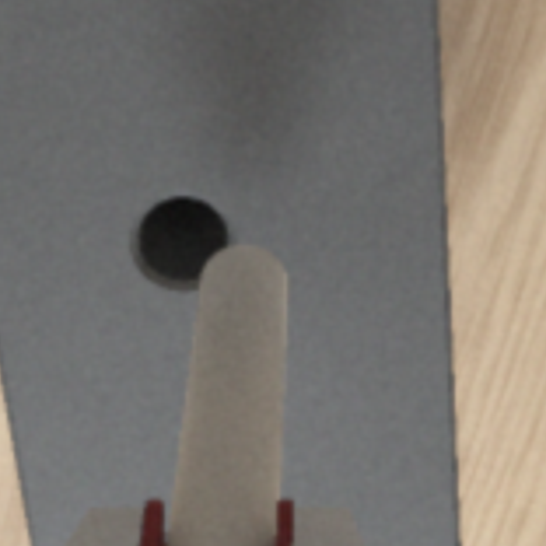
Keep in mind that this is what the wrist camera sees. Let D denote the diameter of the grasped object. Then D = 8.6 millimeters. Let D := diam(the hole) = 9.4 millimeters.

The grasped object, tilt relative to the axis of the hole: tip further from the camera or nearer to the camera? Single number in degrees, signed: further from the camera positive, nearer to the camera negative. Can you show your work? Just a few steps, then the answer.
If it were straight, the grasped object would be seen about 24° from end-on
It's seen about 26° from end-on
Its back end leans 26 - 24 = 2° further from the camera, so its tip points nearer to the camera
=> -2

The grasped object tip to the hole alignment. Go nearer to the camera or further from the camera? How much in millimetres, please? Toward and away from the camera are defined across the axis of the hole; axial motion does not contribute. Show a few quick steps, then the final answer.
Tip at x=244, y=281, hole at x=183, y=242
Gap along the axis ≈ 9.9 mm
Pushed straight in, it lands at x=241, y=241
Its miss has a component of 1.4 px further from the camera
Scale that way ≈ 9.1 px/mm
Offset = 1.4 / 9.1 = 0.2 mm
=> Nearer, 0.2 mm

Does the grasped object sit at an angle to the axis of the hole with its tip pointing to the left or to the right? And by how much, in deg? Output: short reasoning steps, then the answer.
Tip at x=244, y=281
30 mm back along its center line: x=232, y=434
If it were straight, that would be at x=257, y=427
The difference has a component of 25.5 px to the left
At about 11.75 px/mm, that's 25.5 / 11.75 = 2.2 mm
Its back end leans asin(2.2 / 30) = 4° that way, so its tip points to the right
=> Right, 4°

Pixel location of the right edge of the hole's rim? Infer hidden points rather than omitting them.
x=229, y=240

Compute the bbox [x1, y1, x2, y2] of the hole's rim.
[137, 199, 229, 284]

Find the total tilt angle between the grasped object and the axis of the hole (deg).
4°

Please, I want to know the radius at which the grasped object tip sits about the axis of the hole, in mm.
5.9 mm
